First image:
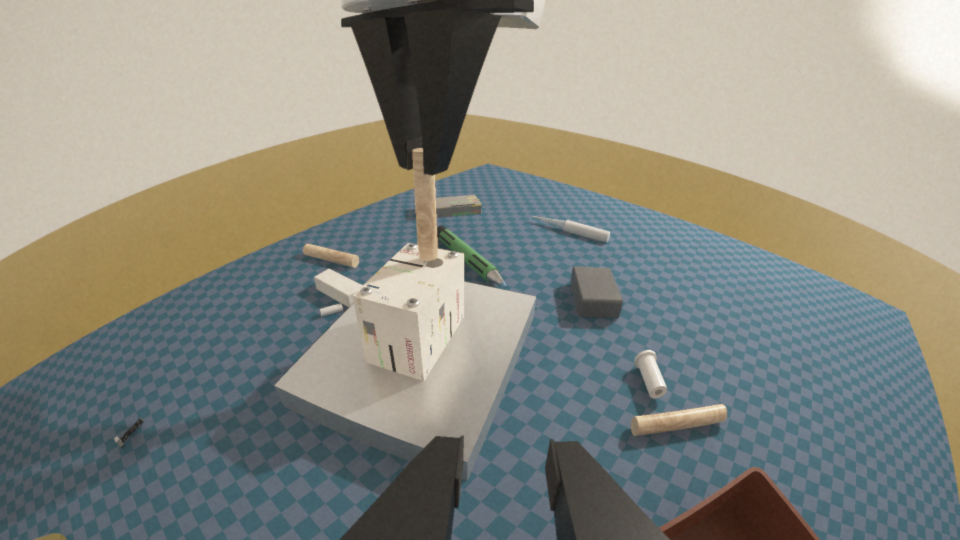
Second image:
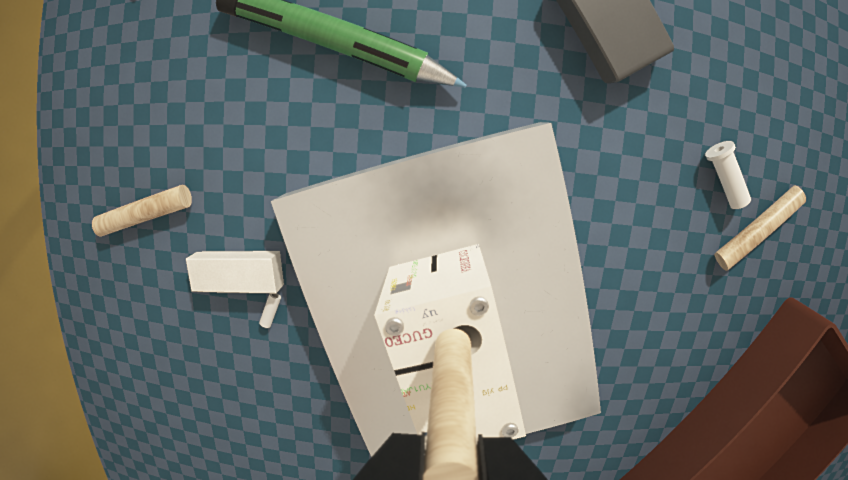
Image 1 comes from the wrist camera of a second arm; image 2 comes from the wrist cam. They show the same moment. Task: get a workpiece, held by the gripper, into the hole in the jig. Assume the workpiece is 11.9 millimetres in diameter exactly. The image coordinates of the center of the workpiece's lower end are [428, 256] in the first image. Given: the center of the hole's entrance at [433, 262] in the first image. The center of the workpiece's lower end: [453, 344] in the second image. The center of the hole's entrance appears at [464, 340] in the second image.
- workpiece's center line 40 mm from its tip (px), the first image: [425, 193]
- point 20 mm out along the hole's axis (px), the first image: [432, 233]
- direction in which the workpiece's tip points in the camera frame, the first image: [-0.01, 0.87, 0.49]
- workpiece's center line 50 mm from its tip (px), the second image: [451, 438]
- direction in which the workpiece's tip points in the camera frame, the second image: [0.07, -0.24, 0.97]
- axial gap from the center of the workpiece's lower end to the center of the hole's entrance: 3.0 mm
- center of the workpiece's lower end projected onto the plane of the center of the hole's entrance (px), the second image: [452, 340]
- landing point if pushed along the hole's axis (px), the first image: [428, 260]
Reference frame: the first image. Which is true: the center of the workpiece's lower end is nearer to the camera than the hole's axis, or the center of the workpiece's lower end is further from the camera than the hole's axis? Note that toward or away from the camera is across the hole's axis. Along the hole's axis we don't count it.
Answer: further
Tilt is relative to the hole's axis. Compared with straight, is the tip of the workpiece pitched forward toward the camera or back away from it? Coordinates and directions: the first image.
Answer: The tip is pitched forward toward the camera.
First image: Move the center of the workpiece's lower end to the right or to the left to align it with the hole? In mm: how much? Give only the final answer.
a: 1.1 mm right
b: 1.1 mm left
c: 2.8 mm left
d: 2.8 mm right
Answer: d
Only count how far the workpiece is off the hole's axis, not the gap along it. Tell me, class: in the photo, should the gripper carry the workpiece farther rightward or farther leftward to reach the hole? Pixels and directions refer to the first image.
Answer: It should carry it farther rightward.
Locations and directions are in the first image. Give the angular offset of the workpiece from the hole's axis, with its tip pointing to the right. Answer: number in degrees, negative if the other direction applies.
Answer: 1
